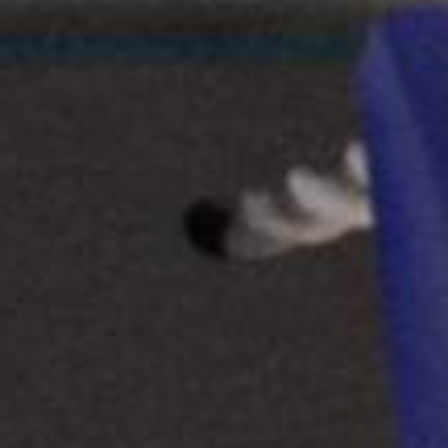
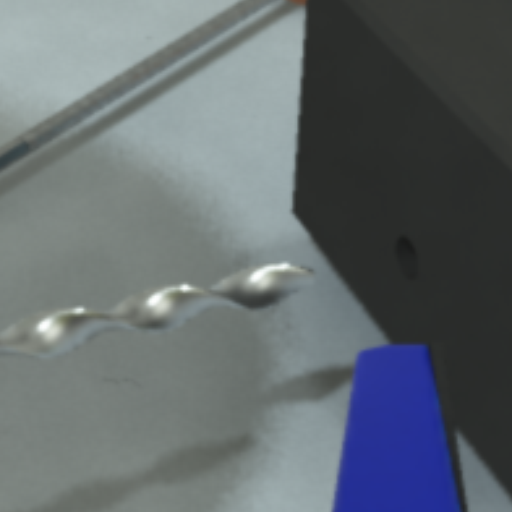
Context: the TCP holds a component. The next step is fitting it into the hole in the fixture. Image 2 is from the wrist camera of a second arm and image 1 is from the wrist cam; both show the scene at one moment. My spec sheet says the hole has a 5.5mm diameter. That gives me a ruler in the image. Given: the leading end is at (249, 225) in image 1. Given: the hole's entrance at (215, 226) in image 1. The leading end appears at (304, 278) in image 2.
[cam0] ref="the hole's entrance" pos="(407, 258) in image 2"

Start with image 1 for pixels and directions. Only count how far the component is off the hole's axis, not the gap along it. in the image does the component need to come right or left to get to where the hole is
right
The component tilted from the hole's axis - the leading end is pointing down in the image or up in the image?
Up
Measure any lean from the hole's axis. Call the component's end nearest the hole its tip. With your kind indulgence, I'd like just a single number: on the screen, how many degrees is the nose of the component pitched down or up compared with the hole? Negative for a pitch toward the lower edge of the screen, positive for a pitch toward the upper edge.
+7°
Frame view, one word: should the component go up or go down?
up
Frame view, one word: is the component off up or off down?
down
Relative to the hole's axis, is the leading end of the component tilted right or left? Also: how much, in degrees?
Right, 5°
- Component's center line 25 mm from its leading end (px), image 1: (347, 190)
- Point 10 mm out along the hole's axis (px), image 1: (254, 199)
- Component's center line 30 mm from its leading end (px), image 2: (67, 330)
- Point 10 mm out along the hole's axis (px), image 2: (333, 277)
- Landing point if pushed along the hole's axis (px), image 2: (419, 248)
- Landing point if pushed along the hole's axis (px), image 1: (190, 264)
